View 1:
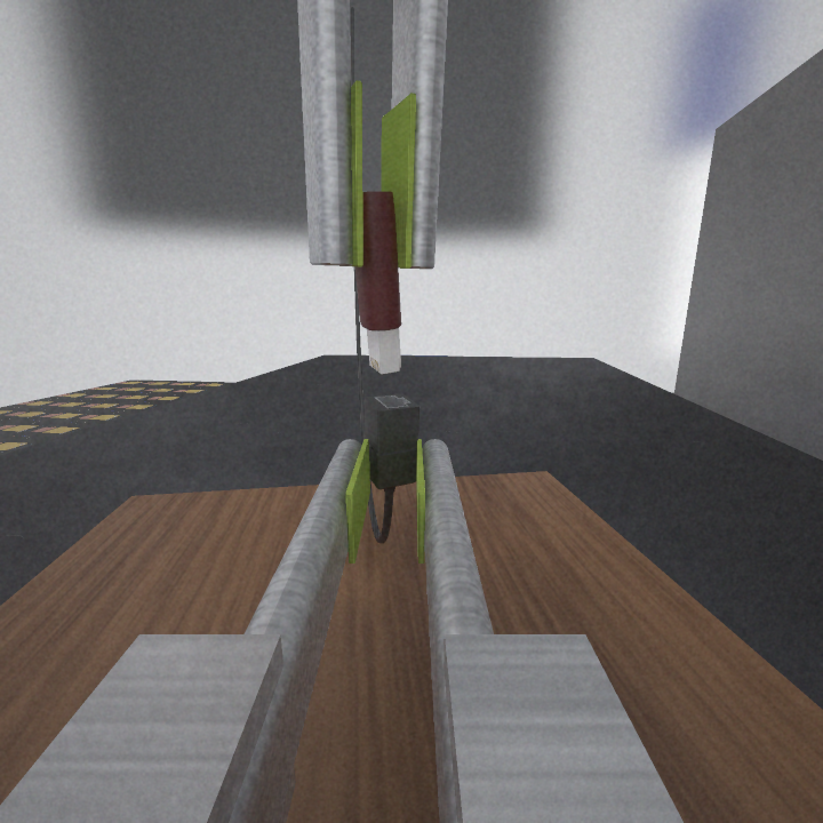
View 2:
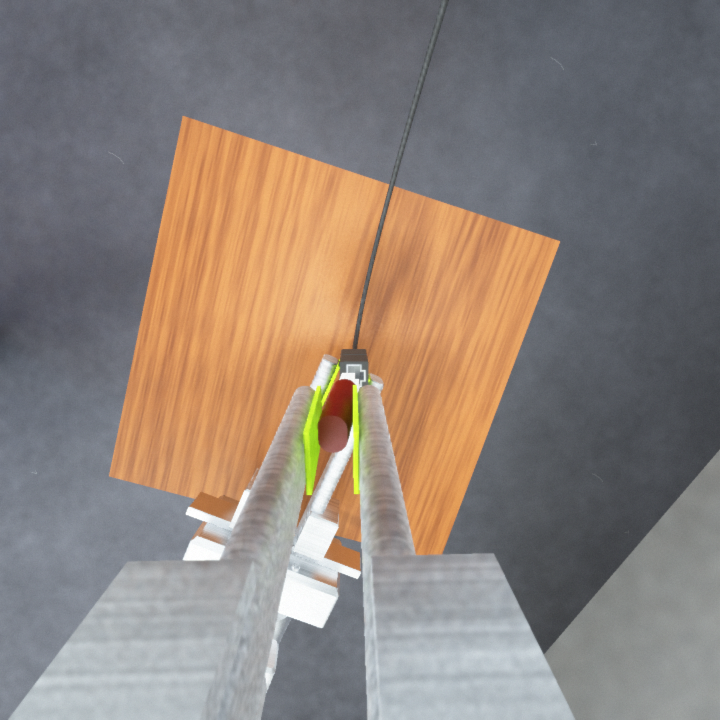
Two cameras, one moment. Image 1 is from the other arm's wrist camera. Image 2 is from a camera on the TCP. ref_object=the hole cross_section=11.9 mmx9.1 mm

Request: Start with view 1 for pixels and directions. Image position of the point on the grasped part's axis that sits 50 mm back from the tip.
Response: [371, 210]
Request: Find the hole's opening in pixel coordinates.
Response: [391, 401]
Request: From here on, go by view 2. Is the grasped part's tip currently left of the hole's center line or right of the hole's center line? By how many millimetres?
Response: Left, 2.8 mm
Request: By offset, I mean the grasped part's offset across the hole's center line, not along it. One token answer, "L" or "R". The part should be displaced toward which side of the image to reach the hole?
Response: R
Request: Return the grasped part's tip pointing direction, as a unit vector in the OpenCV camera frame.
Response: [0.08, -0.29, 0.95]
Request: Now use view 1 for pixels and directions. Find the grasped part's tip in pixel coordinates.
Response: [384, 368]
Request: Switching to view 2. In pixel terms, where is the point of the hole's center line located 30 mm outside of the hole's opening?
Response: [354, 395]
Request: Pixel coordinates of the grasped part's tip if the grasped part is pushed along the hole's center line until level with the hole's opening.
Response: [349, 376]
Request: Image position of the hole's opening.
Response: [354, 376]
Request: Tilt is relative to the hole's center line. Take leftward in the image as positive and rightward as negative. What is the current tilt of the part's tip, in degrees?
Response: -6°
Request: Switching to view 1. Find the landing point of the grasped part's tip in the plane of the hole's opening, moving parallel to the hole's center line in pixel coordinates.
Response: [383, 402]
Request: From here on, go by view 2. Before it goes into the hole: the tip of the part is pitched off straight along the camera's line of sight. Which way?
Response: Toward the lens
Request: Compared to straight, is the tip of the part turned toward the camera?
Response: Yes
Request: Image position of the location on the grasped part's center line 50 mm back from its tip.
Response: [334, 429]
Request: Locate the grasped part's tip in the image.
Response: [348, 383]
